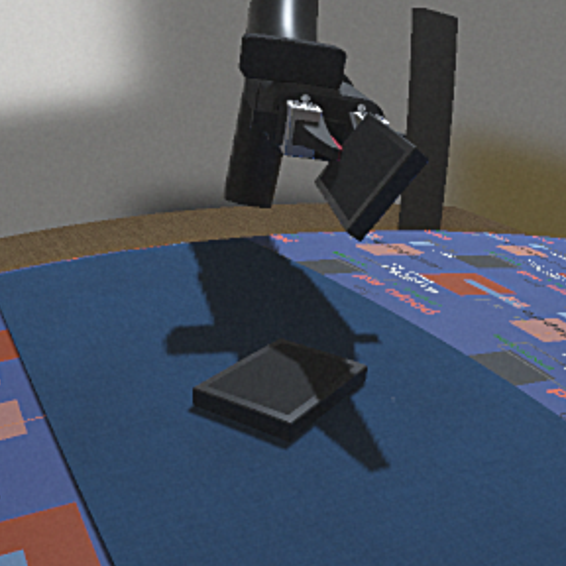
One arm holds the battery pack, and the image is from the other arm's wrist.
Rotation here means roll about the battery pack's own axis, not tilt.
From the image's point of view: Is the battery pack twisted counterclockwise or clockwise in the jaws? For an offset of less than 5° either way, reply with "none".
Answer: Clockwise

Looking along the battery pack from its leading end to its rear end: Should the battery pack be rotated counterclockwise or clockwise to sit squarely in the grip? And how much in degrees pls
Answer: 25.8° counterclockwise

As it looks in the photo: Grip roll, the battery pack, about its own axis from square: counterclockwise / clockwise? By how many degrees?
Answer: 25.8° clockwise
